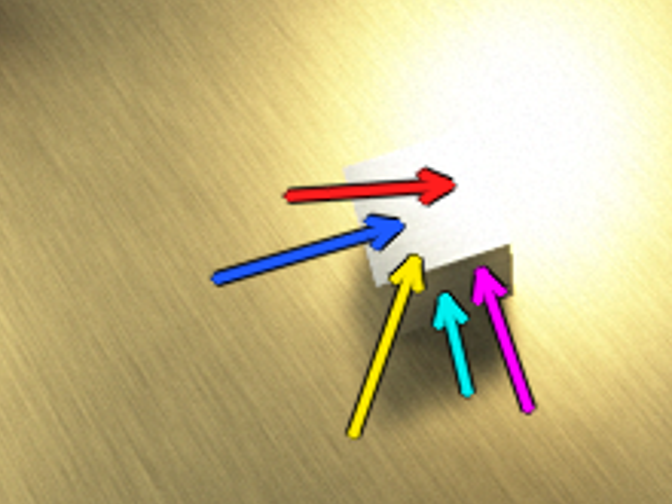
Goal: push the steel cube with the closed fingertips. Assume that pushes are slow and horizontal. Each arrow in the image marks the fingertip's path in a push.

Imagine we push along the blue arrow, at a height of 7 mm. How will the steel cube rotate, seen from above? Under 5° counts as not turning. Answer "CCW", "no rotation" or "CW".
CW

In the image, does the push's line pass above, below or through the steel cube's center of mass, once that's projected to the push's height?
Above it

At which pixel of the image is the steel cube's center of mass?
(430, 233)

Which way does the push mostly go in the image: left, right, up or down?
right

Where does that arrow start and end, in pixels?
From (217, 278) to (396, 225)
